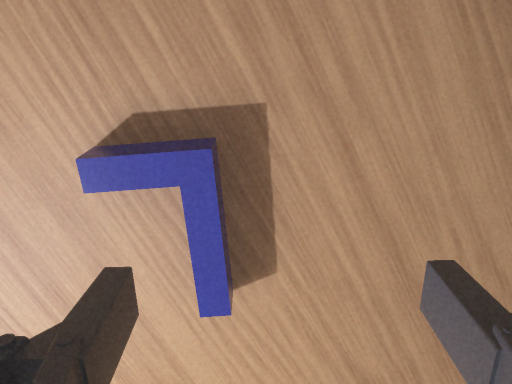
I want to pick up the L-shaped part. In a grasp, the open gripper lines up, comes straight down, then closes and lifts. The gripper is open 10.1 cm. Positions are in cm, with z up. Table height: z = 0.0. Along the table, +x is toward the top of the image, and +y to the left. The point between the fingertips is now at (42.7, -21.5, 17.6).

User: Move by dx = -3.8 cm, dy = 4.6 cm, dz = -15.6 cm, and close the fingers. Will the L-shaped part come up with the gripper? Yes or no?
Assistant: Yes

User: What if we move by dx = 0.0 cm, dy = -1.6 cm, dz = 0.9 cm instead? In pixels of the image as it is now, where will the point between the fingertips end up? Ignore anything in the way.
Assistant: (329, 304)

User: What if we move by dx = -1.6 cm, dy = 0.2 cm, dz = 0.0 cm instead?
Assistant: (272, 325)
